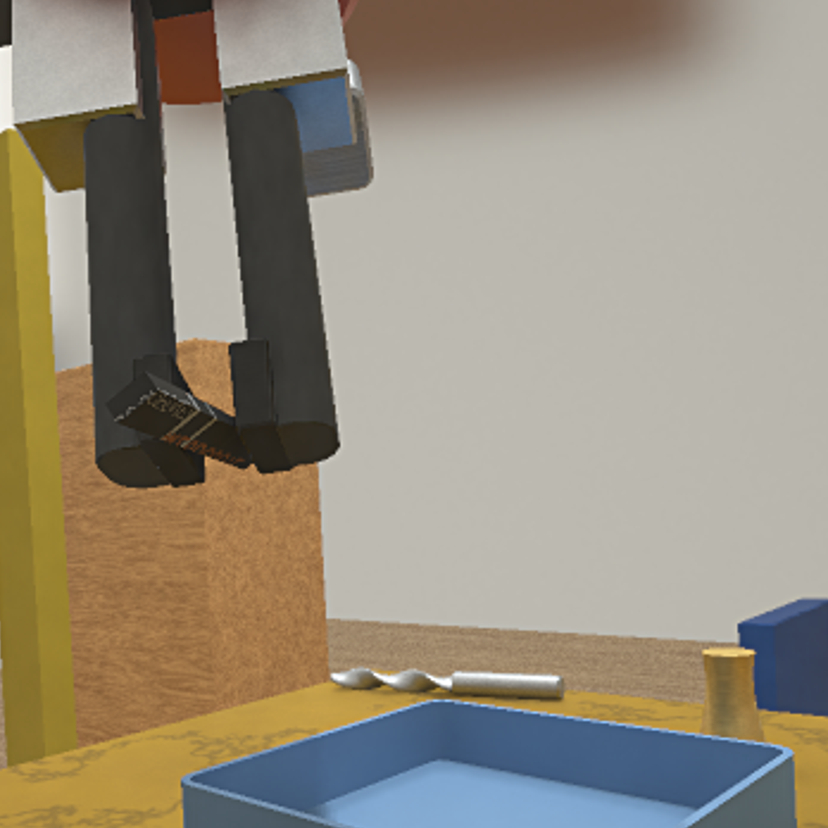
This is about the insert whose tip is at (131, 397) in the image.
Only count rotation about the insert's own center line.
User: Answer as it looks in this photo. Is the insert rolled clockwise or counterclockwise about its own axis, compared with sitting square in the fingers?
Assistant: counterclockwise

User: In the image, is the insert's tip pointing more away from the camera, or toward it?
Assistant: toward

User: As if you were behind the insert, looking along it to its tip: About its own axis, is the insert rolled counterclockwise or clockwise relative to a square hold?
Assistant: clockwise

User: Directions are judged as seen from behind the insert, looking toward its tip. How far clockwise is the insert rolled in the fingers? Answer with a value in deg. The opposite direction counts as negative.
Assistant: 28

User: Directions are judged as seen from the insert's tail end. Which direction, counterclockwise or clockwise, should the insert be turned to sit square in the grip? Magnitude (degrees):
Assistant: counterclockwise, 28°
